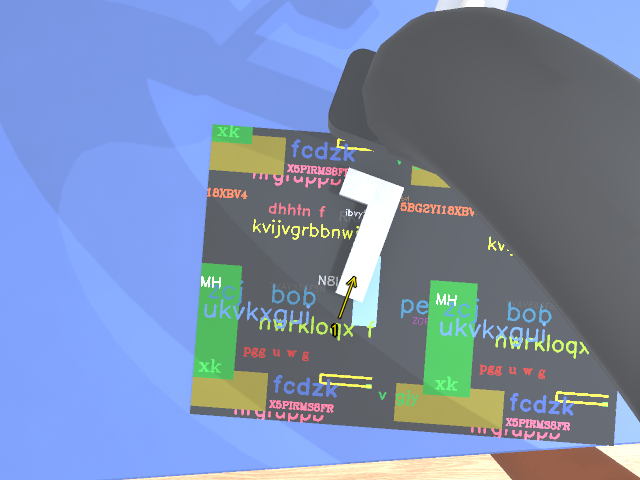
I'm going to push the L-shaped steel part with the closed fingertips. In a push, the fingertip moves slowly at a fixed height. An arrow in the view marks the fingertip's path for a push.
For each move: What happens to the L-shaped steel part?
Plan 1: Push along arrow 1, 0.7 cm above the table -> It slides along with almost no turn.
